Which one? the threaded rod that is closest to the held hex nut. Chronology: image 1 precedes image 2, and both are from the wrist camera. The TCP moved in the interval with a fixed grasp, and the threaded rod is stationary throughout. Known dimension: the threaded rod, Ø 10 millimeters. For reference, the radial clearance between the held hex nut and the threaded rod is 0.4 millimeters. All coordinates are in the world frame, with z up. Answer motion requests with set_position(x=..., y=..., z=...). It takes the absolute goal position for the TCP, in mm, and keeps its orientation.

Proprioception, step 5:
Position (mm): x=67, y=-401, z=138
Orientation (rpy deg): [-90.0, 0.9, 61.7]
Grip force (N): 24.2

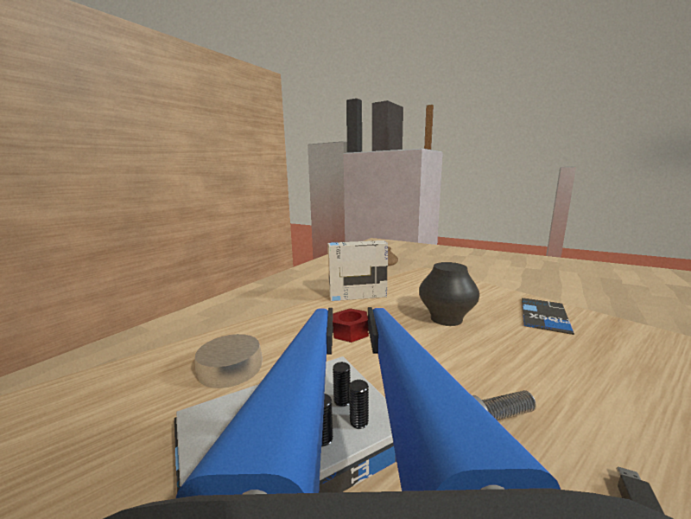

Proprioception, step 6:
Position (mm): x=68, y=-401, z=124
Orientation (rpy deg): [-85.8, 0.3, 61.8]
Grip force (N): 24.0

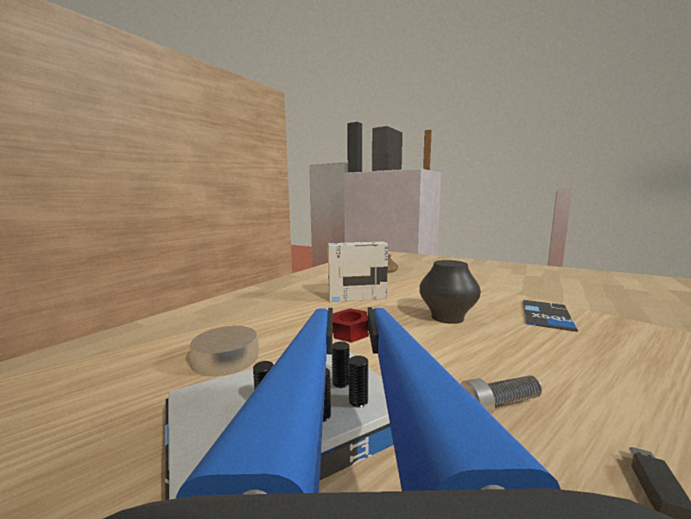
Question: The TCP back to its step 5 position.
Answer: set_position(x=67, y=-401, z=138)
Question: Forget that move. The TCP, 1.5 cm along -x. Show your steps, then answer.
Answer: Now at x=68, y=-401, z=124
Move by x=-15, y=0, z=0
x: 68 - 15 = 53
y: -401 + 0 = -401
z: 124 + 0 = 124
Answer: set_position(x=53, y=-401, z=124)
